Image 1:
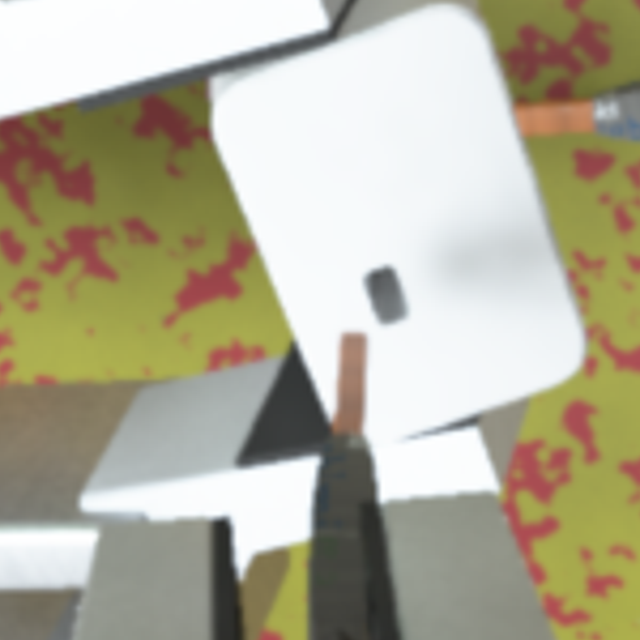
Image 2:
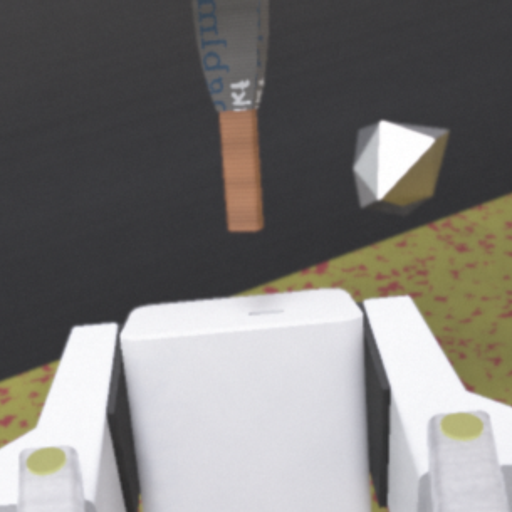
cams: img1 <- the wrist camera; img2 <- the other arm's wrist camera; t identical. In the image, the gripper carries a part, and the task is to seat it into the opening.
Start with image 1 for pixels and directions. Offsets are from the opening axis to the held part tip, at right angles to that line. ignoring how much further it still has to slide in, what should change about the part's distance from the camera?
make it farther
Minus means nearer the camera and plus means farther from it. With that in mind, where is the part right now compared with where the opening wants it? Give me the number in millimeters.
-1.4 mm
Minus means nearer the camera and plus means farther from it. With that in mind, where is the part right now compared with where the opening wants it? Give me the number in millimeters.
-1.4 mm
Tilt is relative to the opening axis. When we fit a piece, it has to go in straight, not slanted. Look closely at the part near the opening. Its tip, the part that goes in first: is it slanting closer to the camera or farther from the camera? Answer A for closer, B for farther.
A
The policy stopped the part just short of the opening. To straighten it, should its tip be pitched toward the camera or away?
Its tip should be pitched away from the camera.
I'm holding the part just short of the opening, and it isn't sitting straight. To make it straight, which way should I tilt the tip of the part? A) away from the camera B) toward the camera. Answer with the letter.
A
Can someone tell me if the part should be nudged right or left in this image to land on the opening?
It should be nudged right.
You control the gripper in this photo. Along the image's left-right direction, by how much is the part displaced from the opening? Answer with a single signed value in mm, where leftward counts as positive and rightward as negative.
+3.2 mm
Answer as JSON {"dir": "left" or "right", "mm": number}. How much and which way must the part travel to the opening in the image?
{"dir": "right", "mm": 3.2}
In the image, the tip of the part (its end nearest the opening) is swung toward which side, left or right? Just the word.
right
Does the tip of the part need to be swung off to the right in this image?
No.
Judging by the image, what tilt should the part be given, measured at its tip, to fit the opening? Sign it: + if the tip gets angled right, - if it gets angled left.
-5.5°
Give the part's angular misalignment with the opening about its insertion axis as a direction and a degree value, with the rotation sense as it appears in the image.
clockwise 21.2 deg
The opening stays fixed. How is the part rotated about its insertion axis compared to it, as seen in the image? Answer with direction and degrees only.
clockwise 21.2 degrees
